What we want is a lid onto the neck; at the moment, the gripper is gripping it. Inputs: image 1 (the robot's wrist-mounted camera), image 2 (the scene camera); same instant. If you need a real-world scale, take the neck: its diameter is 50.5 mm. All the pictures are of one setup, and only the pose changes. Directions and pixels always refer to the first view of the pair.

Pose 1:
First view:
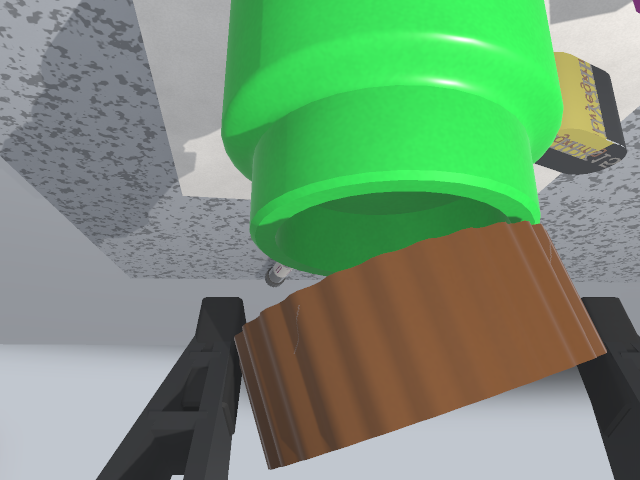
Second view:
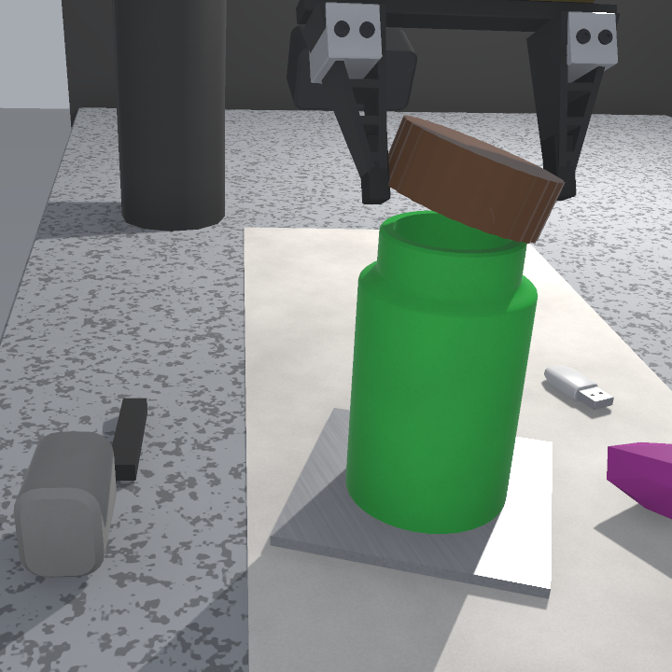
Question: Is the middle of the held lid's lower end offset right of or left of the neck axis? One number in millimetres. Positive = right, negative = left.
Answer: -0.8

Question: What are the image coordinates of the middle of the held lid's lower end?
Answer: (388, 295)

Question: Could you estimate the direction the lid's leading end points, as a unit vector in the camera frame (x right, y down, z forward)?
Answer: [-0.31, -0.89, 0.32]

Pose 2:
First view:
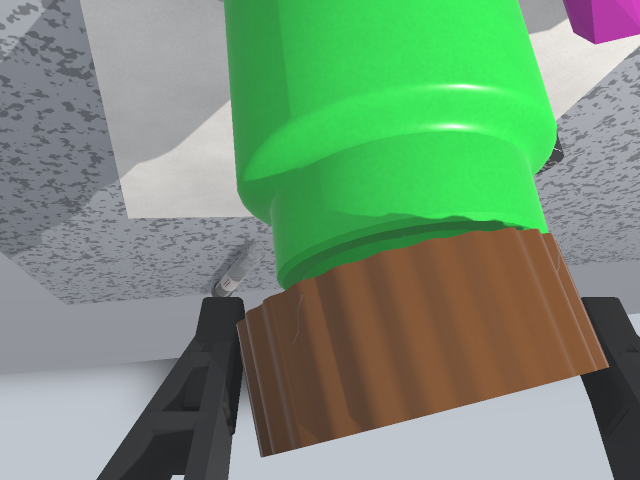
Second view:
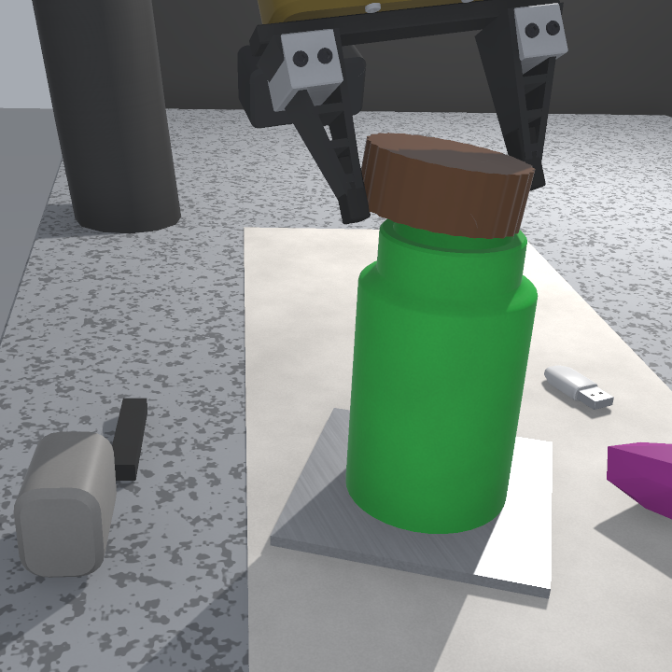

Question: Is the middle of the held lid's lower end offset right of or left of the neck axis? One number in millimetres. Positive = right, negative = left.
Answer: -3.7

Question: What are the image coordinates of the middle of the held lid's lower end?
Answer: (393, 295)

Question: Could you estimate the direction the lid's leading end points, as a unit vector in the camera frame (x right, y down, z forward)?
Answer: [-0.24, -0.91, 0.33]

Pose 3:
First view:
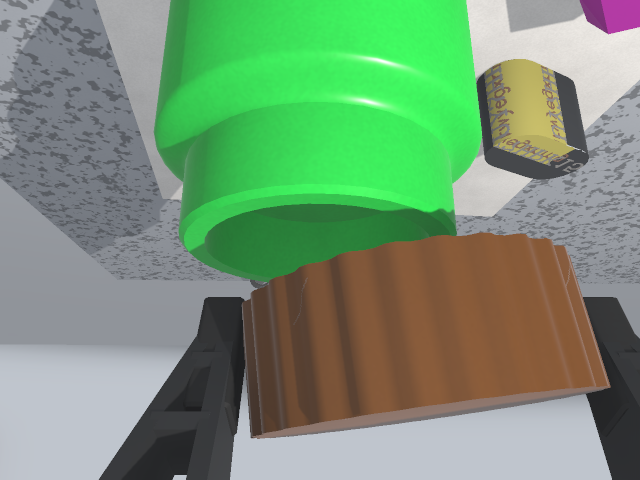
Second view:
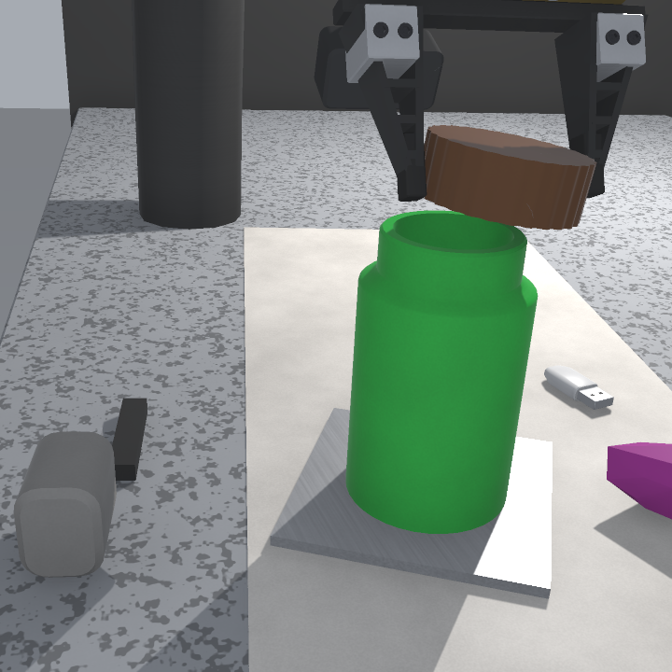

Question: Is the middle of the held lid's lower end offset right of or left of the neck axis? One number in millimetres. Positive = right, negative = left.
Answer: 14.9

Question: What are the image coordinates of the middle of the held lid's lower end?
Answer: (400, 294)

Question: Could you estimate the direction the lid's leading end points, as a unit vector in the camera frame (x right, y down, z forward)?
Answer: [-0.13, -0.92, 0.36]

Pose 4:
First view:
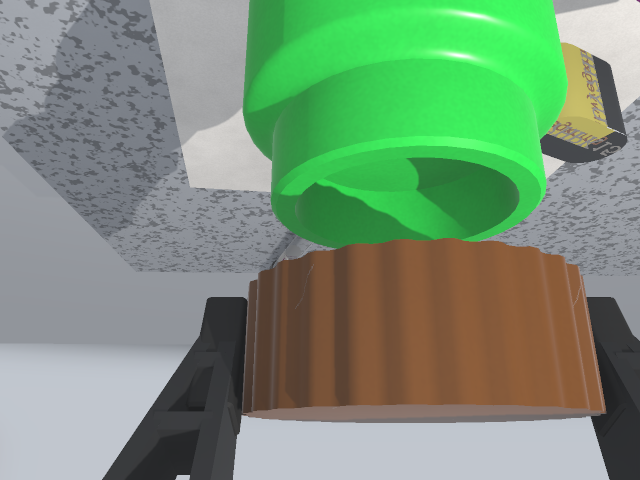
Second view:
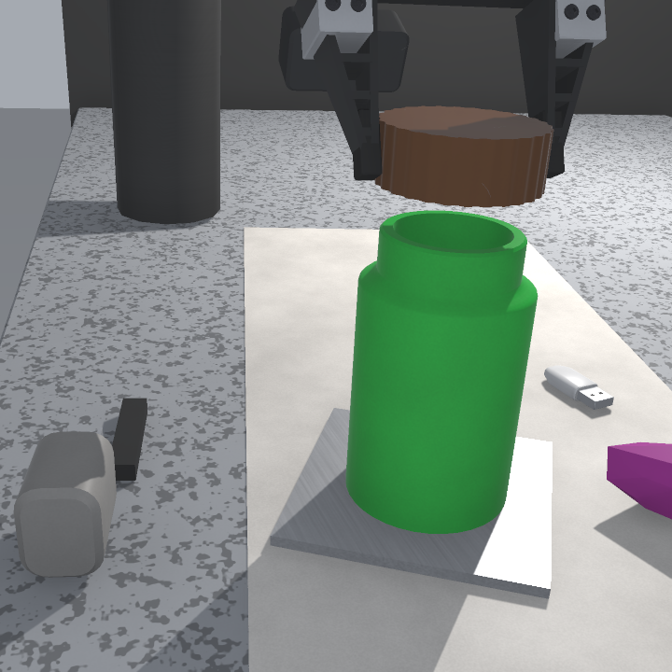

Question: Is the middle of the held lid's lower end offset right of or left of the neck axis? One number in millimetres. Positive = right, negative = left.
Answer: -0.2

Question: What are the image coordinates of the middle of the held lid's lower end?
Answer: (408, 294)

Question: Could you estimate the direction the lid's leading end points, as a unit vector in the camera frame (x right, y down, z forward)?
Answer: [0.00, -0.94, 0.35]
